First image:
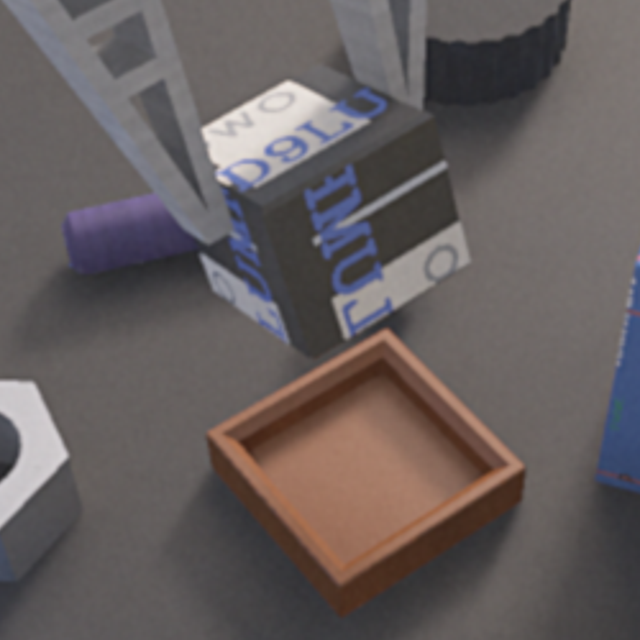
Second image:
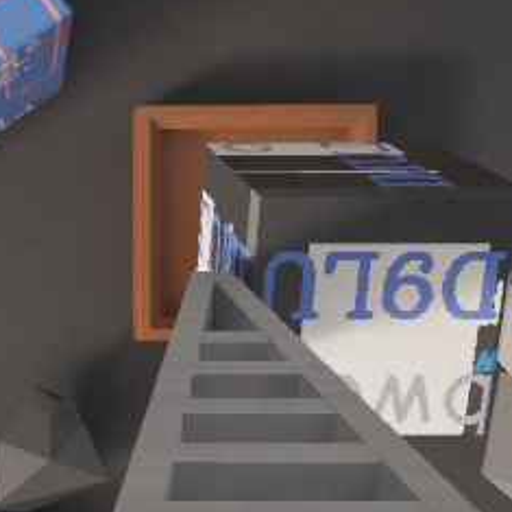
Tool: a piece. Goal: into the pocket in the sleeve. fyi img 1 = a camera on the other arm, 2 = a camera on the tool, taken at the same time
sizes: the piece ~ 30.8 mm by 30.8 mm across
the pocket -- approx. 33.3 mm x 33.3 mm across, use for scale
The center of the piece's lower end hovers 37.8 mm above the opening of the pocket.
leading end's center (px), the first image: (340, 280)
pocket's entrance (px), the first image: (364, 449)
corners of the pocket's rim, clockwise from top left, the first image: (235, 435), (382, 349), (495, 463), (344, 558)
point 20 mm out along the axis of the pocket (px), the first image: (362, 378)
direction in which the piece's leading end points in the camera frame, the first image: [0.25, 0.72, 0.65]
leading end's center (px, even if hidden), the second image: (307, 250)
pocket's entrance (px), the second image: (258, 221)
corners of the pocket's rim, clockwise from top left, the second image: (161, 127), (355, 125), (356, 318), (161, 317)
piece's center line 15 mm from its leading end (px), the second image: (340, 284)
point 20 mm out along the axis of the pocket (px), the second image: (284, 213)
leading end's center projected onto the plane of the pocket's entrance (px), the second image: (253, 260)
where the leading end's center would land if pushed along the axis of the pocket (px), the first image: (345, 423)

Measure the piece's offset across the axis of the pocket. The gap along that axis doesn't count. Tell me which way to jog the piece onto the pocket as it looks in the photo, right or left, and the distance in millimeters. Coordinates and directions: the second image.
Right, 1 millimeter

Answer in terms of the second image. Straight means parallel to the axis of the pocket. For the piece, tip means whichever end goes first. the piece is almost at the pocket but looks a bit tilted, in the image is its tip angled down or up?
its tip is angled up.

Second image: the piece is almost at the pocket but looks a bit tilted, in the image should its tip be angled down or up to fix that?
its tip should be angled down.

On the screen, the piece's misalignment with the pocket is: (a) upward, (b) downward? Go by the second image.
(b) downward

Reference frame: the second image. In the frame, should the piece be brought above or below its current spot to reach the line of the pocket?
Above

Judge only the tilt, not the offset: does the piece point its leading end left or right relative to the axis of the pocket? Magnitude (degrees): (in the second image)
3 degrees left
